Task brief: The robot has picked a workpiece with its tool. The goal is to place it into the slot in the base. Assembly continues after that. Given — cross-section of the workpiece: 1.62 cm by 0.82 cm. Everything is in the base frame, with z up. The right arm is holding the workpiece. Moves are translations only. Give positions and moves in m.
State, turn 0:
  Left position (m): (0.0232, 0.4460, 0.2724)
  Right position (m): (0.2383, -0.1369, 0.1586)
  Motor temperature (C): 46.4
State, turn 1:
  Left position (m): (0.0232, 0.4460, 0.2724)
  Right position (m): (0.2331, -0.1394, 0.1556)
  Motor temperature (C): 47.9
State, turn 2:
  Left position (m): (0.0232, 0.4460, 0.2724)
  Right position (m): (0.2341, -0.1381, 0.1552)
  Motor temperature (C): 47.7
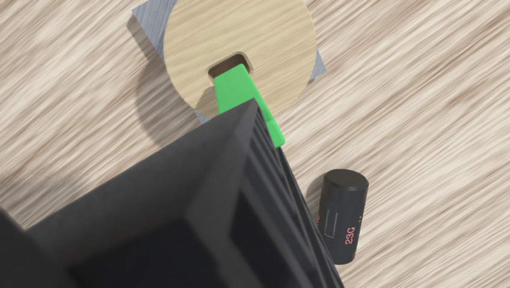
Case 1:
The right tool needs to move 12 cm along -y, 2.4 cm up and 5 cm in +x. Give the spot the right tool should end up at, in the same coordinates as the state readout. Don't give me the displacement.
(0.2841, -0.2581, 0.1792)
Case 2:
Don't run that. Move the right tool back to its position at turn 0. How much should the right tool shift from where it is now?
(0.0042, 0.0012, 0.0034)
